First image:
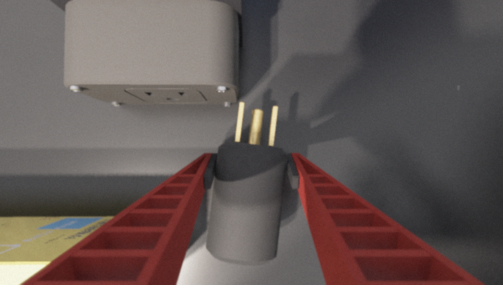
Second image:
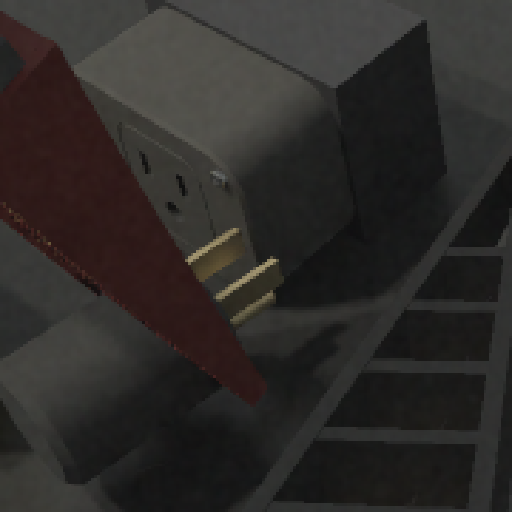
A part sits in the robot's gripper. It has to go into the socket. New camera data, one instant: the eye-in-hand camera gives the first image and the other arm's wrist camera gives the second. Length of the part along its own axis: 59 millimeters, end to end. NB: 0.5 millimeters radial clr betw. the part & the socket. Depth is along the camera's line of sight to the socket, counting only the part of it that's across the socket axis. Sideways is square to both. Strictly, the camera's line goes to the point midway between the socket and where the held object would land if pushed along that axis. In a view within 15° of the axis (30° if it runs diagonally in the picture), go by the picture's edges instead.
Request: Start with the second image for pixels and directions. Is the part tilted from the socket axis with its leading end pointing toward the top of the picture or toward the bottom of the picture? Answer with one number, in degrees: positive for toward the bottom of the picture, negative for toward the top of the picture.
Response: 6

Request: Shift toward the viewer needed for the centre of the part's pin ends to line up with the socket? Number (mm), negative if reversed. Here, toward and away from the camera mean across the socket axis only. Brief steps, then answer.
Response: The second image: leading end at [265, 271], socket at [169, 192]
The first image: leading end at [258, 107], socket at [169, 96]
Let g be the gap along the axis, d the offset away from the second image's camera, and s the offset downward in the second image
s ≈ 25.6 mm
In the second image it looks -5.6 mm out along the axis: 0.93 g + 0.37 d - 0.02 s = -5.6
In the first image it looks 34.5 mm across the axis (right is positive): -0.47 d + 0.88 s = 34.5
Solving: g = 4.7 mm, d = -25.5 mm
Answer: -25.5

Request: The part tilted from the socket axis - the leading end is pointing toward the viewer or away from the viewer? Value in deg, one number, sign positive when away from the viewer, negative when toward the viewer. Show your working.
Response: If it were straight, the part would be seen about 67° from end-on
It's seen about 71° from end-on
Its tail end leans 71 - 67 = 4° away from the viewer, so its leading end points toward the viewer
Answer: -4

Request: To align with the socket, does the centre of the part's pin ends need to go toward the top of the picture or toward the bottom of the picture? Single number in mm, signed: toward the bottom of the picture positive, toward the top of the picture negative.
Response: -25.6
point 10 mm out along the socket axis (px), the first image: [169, 121]
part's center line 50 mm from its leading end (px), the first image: [243, 232]
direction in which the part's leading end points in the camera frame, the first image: [0.12, -0.99, 0.05]
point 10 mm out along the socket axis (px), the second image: [135, 218]
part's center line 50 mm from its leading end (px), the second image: [65, 406]
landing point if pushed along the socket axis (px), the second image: [280, 258]
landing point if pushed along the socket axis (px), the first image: [258, 96]

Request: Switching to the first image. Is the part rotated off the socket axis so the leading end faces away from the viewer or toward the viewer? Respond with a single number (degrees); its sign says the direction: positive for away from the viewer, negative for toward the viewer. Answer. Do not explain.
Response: 0

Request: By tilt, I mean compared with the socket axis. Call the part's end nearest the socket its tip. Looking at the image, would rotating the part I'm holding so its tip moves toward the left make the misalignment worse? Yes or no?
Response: No

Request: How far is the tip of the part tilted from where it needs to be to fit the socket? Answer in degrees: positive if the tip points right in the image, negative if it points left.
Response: +7°
